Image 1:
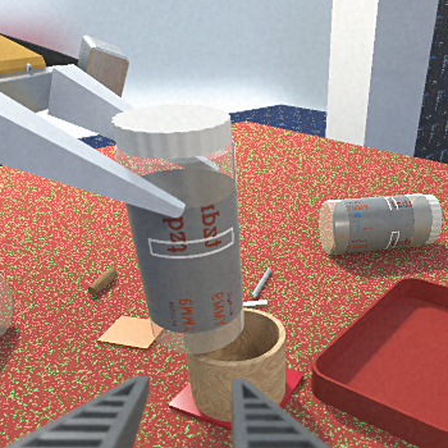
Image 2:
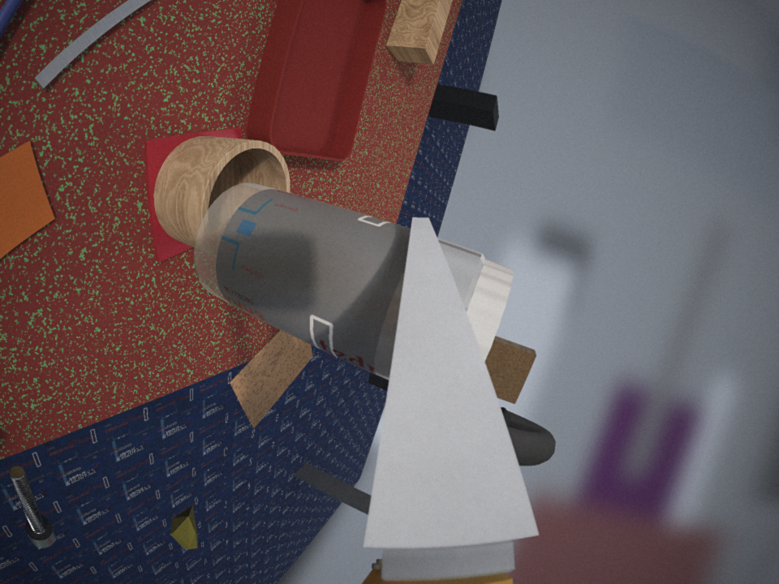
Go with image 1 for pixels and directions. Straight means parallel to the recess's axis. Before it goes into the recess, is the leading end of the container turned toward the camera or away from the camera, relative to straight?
away
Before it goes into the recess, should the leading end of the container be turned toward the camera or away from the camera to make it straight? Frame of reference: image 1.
toward
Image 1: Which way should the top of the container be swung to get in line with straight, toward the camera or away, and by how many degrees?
Away from the camera, 3°
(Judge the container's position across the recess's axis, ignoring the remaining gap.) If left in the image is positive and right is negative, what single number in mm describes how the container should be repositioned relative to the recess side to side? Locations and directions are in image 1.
-25.2 mm
